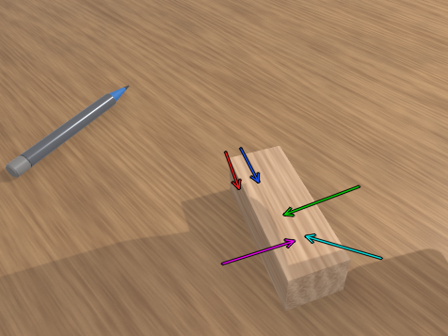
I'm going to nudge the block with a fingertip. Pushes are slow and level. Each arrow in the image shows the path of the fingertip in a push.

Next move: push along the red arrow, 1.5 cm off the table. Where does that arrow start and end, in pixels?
From (225, 152) to (238, 188)

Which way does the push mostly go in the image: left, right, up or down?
down

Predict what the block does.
It slides, and turns counterclockwise by about 10° (seen from above).
